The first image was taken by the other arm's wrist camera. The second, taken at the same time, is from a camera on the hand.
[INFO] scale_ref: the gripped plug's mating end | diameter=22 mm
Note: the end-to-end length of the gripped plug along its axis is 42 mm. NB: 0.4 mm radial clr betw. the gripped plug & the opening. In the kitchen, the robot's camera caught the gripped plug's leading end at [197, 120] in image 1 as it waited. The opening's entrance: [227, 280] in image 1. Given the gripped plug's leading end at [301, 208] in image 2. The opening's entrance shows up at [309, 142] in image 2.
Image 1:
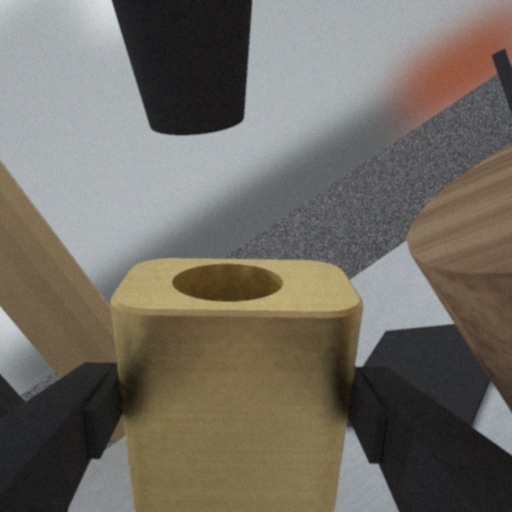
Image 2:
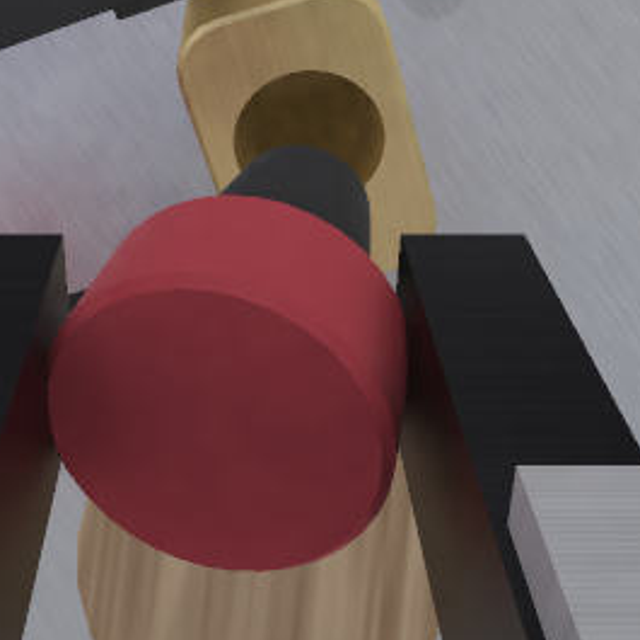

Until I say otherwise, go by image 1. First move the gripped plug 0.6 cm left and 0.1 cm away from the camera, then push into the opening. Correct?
Not yet. That move goes the wrong way. Swing the gripped plug's tail end 5 deg right and 13 deg away from the camera, pivoting on its tip. Shift the gripped plug 0.6 cm right and 0.1 cm away from the camera. Then guide it straight in.
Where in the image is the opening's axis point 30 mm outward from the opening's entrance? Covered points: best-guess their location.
[228, 121]
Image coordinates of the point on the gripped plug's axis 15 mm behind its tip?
[185, 18]
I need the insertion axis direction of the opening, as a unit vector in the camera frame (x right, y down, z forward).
[-0.01, 0.91, 0.42]
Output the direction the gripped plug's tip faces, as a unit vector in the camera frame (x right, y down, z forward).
[0.07, 0.78, 0.62]
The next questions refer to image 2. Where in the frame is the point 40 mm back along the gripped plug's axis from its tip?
[216, 420]
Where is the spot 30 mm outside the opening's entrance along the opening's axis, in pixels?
[326, 242]
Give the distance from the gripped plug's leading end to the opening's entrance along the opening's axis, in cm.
3.0 cm
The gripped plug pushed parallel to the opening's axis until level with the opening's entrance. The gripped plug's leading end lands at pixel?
[288, 112]
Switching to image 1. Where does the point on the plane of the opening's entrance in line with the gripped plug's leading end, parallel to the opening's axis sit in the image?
[200, 282]
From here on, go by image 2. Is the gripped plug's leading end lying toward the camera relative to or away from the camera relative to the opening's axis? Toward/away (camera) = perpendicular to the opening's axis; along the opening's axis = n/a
Toward
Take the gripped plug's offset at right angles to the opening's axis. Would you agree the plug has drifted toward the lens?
Yes
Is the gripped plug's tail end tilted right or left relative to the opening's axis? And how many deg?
Left, 14 deg
